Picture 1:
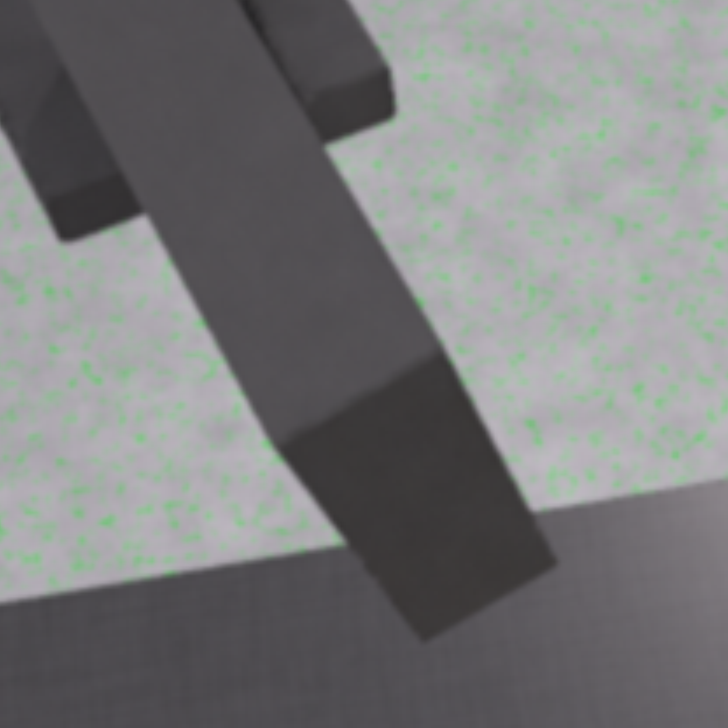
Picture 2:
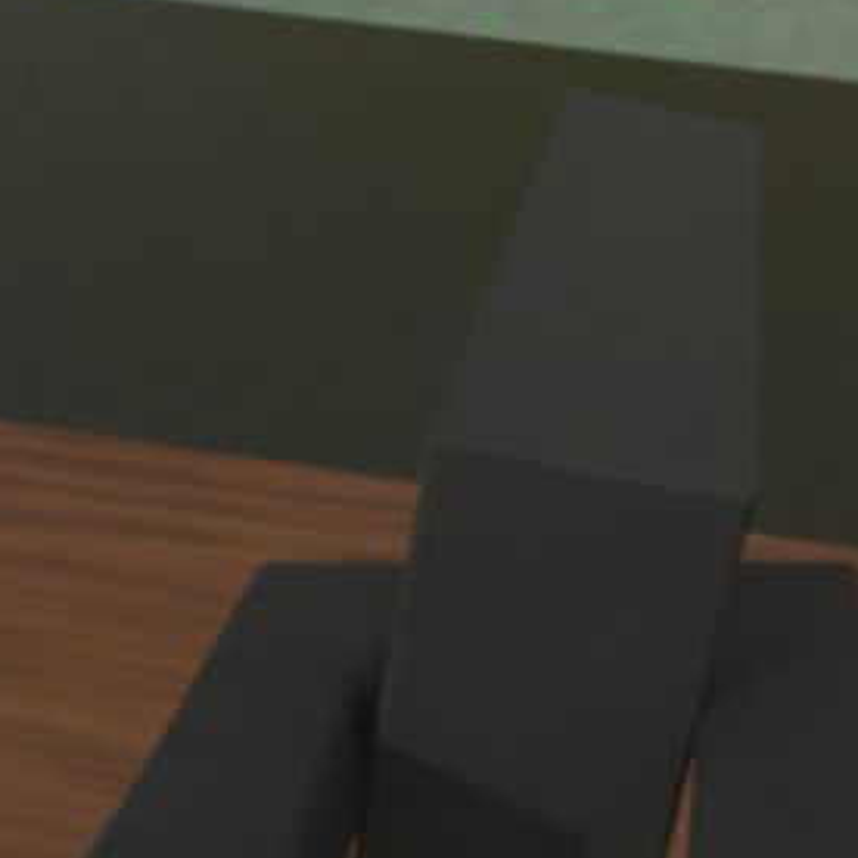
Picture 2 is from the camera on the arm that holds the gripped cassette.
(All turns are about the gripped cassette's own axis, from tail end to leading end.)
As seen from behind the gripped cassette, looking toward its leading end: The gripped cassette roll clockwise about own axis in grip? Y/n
Yes
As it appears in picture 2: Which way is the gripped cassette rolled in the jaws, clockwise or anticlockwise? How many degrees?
Clockwise, 12°
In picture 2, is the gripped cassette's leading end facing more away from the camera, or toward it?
Away
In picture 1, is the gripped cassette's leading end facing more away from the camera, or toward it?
Toward
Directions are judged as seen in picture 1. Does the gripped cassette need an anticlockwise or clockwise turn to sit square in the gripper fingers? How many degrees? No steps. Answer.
Clockwise, 12°
